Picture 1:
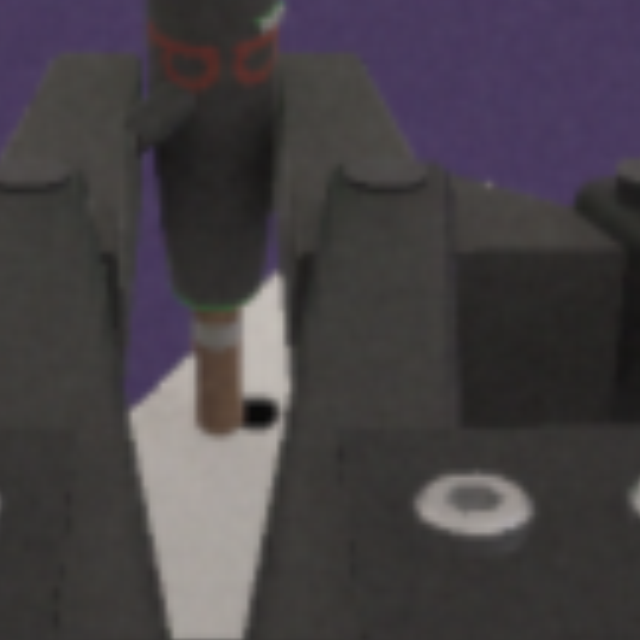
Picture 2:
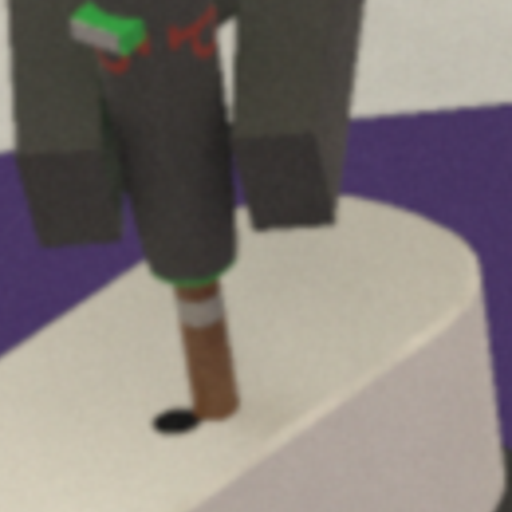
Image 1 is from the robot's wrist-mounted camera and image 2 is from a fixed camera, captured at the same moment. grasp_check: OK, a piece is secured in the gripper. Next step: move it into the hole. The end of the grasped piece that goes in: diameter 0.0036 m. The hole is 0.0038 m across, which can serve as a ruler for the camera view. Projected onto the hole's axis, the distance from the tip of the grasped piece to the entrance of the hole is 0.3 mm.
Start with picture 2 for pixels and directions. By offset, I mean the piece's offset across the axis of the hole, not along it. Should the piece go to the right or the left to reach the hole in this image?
The left
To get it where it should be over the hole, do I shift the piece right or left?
left
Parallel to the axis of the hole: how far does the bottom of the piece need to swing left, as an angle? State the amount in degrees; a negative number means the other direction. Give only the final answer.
1
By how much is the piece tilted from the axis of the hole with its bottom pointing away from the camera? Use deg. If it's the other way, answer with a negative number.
6
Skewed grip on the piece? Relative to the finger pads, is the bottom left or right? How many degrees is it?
left, 1°
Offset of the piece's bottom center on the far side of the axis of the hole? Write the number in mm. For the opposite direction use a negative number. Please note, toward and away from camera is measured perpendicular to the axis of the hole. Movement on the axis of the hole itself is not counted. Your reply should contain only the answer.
0.7
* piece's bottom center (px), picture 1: (219, 422)
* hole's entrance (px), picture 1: (256, 413)
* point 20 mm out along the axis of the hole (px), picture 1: (256, 223)
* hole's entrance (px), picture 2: (177, 421)
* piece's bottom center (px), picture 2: (216, 407)
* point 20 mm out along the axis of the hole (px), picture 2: (143, 189)
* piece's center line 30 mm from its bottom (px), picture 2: (163, 79)
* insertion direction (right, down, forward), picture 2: [0.10, 0.87, 0.49]
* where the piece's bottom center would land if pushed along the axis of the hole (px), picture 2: (217, 410)
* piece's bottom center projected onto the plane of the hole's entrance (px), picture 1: (219, 424)
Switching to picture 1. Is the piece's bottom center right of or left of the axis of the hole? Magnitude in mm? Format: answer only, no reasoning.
left, 2.9 mm
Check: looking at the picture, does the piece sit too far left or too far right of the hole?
Too far left
